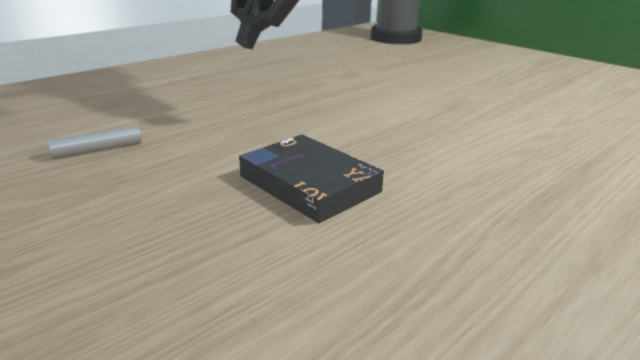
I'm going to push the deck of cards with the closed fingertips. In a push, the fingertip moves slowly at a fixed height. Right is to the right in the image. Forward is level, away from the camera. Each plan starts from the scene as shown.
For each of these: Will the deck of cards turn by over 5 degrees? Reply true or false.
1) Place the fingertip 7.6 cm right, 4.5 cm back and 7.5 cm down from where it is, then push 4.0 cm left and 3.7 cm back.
true
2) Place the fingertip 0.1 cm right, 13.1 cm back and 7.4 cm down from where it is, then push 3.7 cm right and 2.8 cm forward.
true
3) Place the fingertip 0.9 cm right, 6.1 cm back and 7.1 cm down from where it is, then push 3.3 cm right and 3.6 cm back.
false
